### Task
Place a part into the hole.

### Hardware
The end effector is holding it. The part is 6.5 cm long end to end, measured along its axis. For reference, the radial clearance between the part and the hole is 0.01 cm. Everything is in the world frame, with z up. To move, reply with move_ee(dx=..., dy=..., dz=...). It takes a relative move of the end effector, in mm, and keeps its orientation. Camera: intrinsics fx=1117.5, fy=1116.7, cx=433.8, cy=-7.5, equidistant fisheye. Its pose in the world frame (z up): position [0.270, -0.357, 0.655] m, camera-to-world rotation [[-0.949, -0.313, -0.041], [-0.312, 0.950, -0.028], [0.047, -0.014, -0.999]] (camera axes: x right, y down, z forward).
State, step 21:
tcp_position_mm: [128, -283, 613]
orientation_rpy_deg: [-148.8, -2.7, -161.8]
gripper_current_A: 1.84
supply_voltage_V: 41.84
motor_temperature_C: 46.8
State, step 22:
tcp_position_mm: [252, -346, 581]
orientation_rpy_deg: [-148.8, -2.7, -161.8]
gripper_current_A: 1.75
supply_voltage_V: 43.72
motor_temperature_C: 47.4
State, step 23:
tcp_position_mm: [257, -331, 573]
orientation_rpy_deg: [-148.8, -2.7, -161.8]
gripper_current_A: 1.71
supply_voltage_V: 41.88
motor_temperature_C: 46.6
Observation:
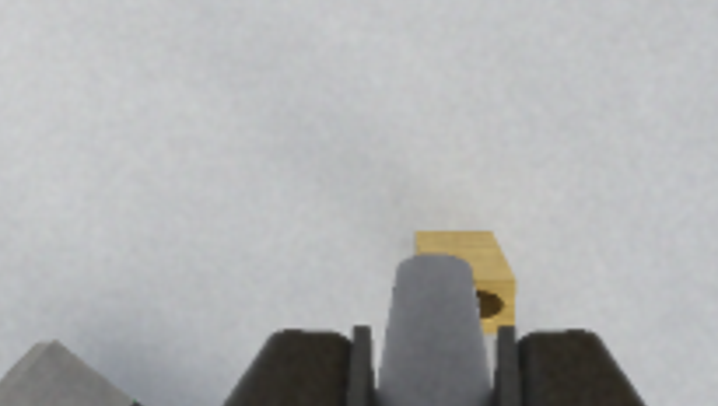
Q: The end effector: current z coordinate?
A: 573

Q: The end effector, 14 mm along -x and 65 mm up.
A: move_ee(dx=-14, dy=0, dz=65)

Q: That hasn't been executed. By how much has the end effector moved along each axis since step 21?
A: [129, -48, -40]
